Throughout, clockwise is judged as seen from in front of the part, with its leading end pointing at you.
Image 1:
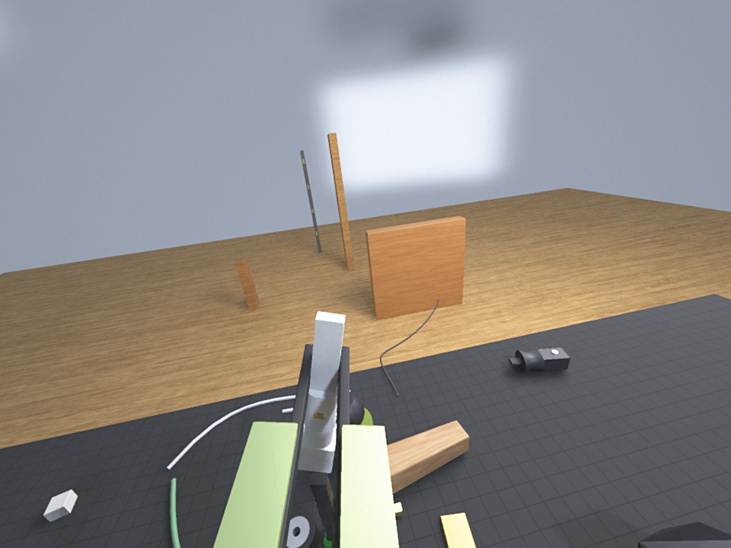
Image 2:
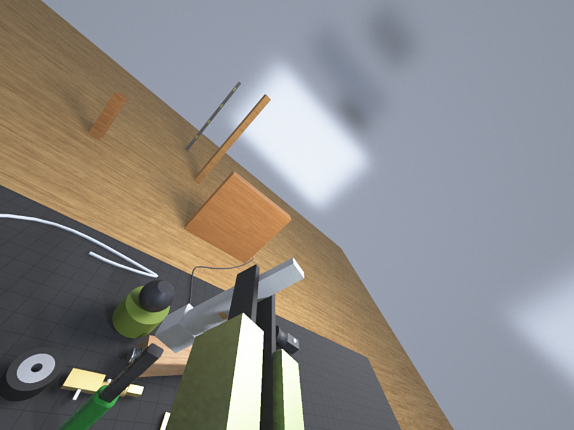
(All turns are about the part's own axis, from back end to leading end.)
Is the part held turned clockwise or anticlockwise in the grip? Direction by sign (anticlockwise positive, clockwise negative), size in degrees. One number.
+5.2
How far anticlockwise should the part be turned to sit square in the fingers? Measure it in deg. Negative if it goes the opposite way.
-5.2
